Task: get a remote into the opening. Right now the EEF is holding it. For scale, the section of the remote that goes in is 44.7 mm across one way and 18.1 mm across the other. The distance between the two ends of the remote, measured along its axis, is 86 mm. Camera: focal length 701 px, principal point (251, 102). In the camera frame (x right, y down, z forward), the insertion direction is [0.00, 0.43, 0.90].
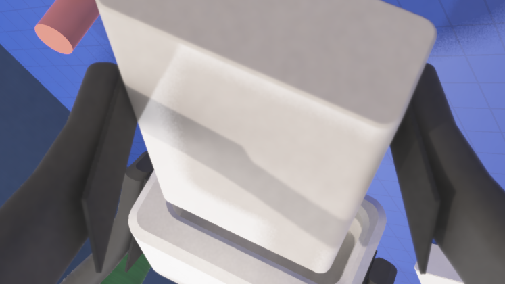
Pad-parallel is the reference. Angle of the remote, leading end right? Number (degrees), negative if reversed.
-1

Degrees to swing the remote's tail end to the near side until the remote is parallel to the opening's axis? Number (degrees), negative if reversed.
0

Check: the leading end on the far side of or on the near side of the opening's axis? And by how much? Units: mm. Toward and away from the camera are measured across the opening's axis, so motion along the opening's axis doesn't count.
2 mm to the near side

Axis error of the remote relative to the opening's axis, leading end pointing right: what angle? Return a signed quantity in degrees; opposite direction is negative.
-1

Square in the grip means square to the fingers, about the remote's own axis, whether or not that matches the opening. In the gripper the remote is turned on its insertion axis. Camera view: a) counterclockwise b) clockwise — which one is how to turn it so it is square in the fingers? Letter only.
a

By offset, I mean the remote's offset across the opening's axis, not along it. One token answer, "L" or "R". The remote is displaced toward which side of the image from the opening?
L

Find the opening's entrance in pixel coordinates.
(266, 210)

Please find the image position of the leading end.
(256, 204)

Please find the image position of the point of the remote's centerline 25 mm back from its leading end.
(258, 168)

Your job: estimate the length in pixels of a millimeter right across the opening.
3.8

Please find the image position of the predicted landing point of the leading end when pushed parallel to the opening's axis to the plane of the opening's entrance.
(256, 217)

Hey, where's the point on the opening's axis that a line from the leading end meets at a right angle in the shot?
(267, 197)
